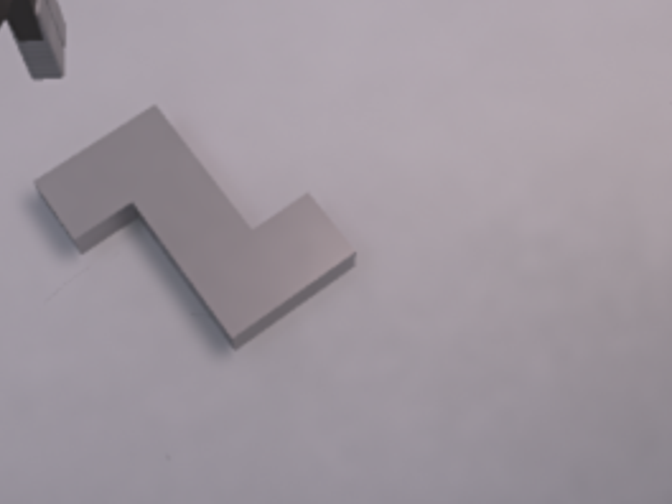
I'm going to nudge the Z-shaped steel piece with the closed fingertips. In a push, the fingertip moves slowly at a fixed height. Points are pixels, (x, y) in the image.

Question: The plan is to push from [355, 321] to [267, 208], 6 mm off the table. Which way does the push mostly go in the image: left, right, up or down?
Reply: up

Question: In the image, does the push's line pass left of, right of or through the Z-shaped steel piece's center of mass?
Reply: Right of it

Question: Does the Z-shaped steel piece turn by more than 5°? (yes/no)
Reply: yes
